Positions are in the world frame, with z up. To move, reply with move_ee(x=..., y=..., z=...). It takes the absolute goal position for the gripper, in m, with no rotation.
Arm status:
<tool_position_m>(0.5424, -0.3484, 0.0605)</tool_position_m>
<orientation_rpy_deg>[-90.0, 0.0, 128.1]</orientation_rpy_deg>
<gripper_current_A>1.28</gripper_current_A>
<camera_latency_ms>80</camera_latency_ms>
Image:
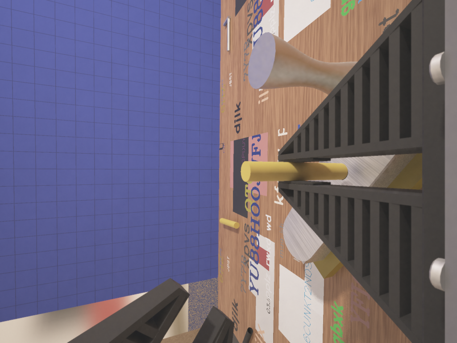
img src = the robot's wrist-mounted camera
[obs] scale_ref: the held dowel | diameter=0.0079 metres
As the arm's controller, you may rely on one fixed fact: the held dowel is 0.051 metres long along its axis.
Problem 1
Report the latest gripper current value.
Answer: 1.28 A
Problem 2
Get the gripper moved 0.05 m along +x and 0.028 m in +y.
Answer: move_ee(x=0.5924, y=-0.3204, z=0.0605)
